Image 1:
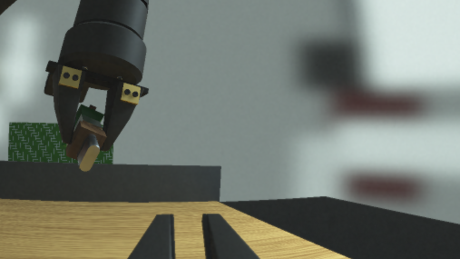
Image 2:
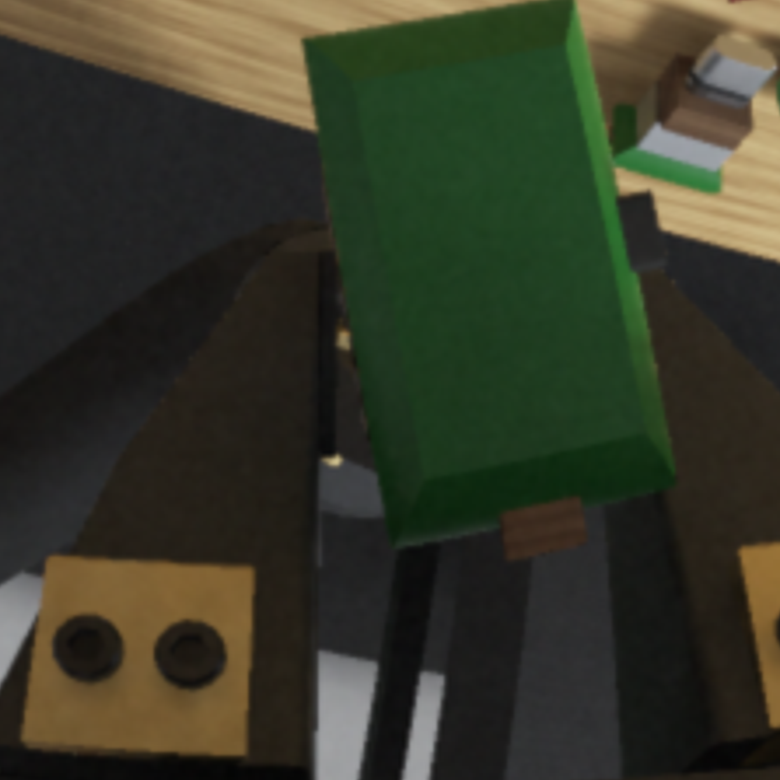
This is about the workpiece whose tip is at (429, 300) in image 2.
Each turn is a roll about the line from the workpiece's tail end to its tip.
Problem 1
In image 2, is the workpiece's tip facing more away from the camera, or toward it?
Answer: Away
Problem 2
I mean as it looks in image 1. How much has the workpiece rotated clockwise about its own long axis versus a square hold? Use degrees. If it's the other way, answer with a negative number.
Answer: 10
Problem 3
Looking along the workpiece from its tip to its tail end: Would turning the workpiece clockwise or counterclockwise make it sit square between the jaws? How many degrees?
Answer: Counterclockwise, 10°
